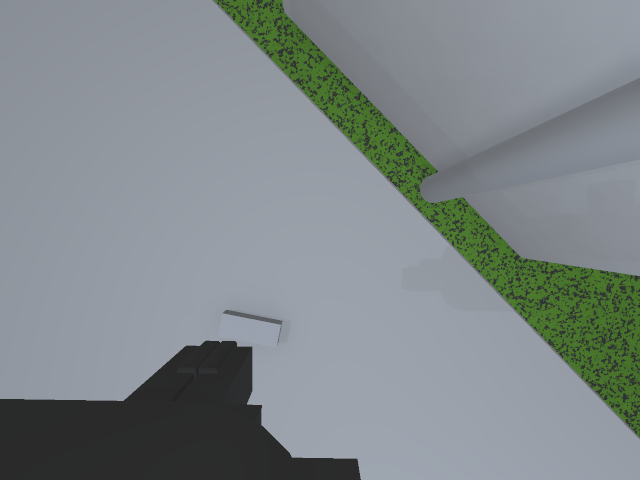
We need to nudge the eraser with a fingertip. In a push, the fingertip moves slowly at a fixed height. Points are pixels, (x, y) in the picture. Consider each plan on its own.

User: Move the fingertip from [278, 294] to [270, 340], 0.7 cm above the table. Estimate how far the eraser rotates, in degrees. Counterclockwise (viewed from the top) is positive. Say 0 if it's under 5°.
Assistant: -48

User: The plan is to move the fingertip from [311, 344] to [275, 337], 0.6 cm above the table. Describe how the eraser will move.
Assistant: It slides along with almost no turn.

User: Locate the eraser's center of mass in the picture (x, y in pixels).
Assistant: [250, 328]

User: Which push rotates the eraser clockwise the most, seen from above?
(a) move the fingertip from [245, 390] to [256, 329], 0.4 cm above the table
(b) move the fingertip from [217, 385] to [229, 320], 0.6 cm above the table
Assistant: (b)

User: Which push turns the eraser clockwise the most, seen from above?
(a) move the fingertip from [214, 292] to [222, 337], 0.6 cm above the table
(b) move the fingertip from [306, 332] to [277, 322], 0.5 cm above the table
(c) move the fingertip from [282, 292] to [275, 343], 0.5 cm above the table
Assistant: (c)
